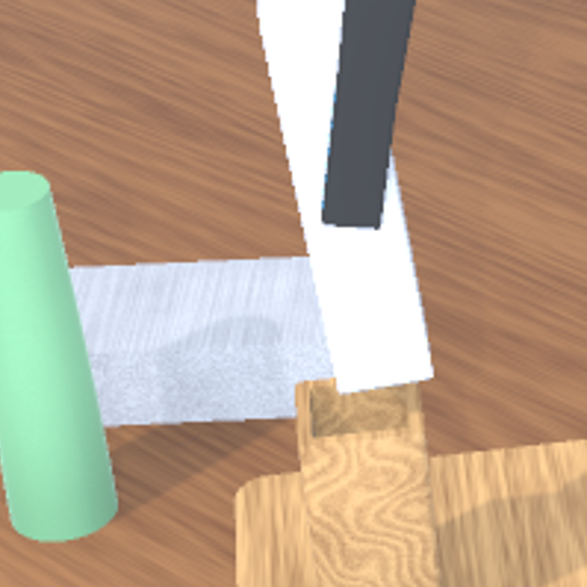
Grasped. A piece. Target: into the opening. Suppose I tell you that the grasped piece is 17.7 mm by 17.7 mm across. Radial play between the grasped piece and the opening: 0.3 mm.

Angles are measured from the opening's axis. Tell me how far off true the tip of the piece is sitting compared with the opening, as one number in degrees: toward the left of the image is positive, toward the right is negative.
-4°

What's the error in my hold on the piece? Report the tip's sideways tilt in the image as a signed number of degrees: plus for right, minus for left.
4°

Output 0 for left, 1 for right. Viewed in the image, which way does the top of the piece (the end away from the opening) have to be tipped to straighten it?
1

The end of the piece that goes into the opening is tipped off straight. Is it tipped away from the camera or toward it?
away

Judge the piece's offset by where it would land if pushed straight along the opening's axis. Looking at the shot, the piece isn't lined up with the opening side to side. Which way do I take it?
Left

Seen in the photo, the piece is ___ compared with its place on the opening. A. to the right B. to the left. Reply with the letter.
A
